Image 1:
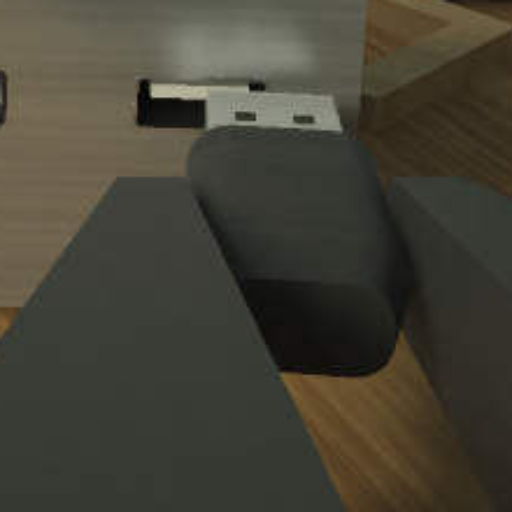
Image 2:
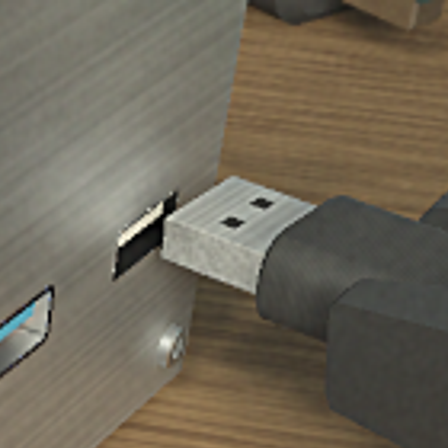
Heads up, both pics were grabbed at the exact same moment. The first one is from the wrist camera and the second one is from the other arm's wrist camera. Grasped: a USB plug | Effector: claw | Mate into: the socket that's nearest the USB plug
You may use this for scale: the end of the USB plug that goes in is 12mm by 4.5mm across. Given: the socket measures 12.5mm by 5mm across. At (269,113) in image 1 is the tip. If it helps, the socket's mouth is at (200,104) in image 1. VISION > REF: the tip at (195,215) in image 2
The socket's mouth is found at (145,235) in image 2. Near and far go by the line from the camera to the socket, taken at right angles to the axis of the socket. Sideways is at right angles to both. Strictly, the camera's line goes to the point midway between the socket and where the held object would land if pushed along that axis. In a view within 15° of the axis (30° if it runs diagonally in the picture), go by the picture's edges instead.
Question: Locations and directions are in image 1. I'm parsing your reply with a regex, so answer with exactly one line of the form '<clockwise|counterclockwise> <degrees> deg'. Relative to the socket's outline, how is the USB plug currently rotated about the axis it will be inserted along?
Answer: counterclockwise 2 deg
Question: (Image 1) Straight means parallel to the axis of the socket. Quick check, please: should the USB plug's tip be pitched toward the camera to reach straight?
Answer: Yes
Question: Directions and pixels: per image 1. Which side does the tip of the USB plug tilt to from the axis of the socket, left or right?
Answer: right
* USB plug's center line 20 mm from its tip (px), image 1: (288,223)
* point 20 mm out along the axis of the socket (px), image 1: (237,215)
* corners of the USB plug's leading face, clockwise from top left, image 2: (164,216), (232,174), (225,215), (158,258)
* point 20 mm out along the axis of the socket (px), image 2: (332,296)
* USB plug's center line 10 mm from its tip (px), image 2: (281,248)
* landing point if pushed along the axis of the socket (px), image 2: (175,209)
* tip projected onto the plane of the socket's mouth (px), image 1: (264,102)
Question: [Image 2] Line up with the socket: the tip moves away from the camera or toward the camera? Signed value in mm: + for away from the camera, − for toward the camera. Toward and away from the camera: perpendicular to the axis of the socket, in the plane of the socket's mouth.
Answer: -5
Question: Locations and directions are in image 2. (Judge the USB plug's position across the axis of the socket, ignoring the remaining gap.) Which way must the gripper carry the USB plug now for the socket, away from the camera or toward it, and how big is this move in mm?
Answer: Toward the camera, 5 mm.
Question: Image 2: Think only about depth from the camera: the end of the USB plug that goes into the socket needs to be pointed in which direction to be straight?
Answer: Toward the camera
